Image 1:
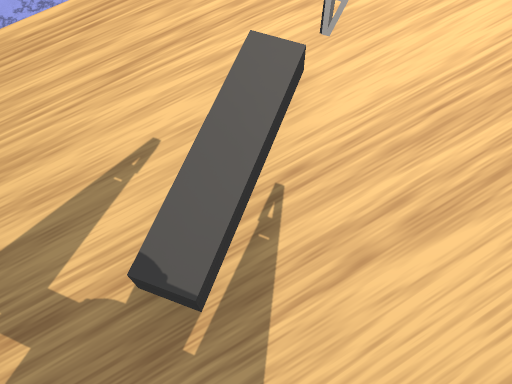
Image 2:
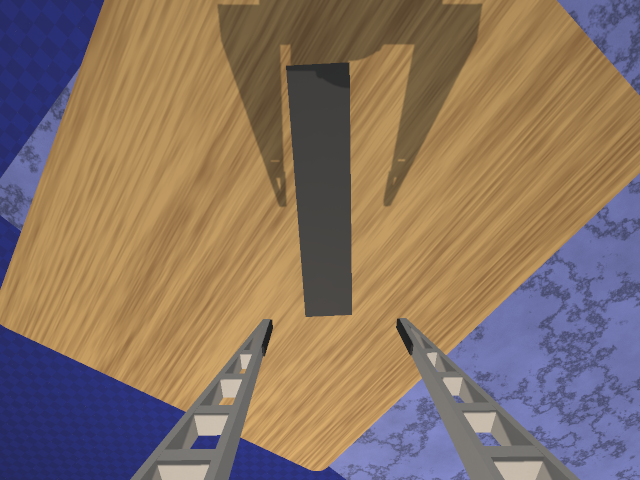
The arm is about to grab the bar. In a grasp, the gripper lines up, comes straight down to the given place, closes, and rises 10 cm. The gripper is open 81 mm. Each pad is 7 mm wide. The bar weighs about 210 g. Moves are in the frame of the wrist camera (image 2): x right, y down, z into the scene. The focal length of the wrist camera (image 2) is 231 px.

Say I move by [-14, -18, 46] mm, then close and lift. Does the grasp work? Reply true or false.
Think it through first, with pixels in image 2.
Open fingertips: [267, 283] and [362, 282]
Their height above the table: 32 mm
Way in: clear.
Between the pads: nothing. They close 4 mm short of it.
Answer: false

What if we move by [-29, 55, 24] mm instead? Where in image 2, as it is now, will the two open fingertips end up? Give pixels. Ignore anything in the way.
[240, 385] and [347, 384]

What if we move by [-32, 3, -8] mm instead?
[218, 333] and [349, 332]
